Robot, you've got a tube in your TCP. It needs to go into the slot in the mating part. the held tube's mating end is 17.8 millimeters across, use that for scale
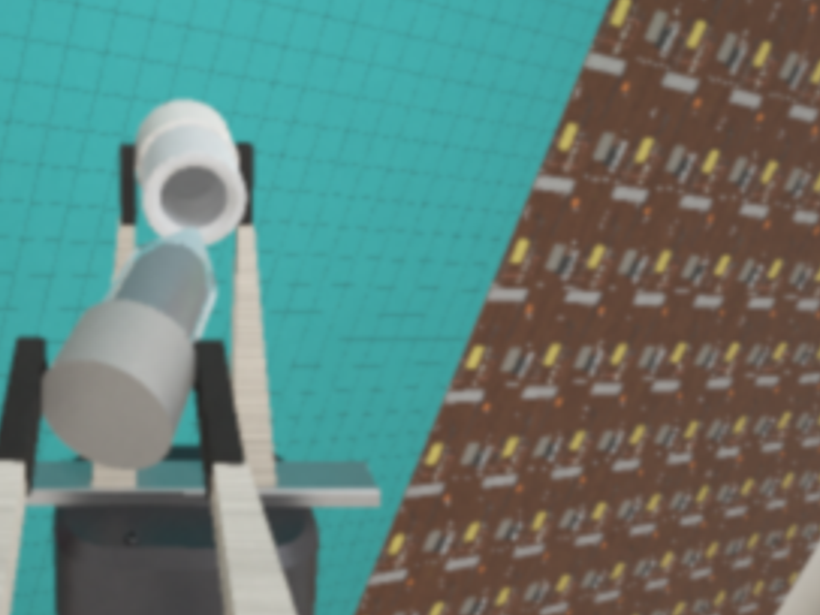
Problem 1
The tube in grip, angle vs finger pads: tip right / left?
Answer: right
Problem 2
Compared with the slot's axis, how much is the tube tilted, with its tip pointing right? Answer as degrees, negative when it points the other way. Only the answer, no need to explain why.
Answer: +21
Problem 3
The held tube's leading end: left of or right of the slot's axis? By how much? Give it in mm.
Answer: left, 2.1 mm
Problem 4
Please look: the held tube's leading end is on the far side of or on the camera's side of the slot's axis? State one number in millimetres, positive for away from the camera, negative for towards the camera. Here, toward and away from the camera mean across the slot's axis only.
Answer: -11.6
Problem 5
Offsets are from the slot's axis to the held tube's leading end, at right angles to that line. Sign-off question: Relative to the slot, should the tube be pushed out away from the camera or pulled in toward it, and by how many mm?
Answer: Out away from the camera, 11.6 mm
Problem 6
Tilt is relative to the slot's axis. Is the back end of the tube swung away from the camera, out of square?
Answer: Yes
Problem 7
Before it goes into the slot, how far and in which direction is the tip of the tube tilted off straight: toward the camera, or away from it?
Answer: 3° toward the camera
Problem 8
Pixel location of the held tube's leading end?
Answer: (192, 236)
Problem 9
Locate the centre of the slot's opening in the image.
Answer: (194, 200)
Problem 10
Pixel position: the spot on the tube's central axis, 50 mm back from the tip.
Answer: (104, 413)
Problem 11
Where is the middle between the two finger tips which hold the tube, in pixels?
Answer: (119, 355)
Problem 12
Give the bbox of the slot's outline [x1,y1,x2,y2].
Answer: [159, 168, 228, 232]
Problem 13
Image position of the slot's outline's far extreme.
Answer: (200, 231)
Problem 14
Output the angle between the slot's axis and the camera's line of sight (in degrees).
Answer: 24 degrees
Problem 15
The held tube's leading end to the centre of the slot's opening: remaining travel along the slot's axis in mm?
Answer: 42.8 mm
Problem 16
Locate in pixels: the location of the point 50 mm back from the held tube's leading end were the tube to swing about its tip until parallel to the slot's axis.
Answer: (221, 393)
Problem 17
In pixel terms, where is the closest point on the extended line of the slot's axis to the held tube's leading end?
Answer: (211, 282)
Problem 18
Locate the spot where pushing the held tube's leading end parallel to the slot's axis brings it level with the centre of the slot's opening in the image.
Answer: (178, 162)
